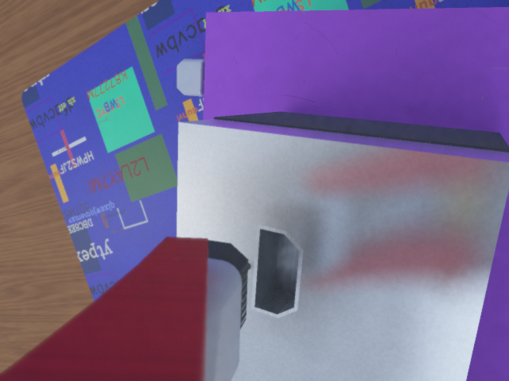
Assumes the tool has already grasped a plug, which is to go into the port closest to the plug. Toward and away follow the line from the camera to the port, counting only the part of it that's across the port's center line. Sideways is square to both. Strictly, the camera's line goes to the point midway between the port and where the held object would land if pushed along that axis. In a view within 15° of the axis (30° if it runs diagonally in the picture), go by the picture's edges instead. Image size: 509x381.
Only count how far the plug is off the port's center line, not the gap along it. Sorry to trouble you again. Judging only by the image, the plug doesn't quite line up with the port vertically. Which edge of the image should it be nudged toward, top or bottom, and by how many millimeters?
Bottom, 5 mm
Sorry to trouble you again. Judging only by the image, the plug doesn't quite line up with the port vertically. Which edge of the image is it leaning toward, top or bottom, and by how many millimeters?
Top, 5 mm
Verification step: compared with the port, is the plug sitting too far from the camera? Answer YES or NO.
YES
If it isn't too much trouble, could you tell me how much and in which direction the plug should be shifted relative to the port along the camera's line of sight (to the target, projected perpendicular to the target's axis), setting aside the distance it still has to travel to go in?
3 mm toward the camera
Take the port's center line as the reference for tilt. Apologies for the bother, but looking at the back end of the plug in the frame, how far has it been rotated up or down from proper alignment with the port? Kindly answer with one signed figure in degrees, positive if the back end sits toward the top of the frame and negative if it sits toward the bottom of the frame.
-9°
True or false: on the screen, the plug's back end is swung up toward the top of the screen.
False
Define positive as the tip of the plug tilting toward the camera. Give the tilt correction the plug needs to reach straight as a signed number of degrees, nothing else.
7
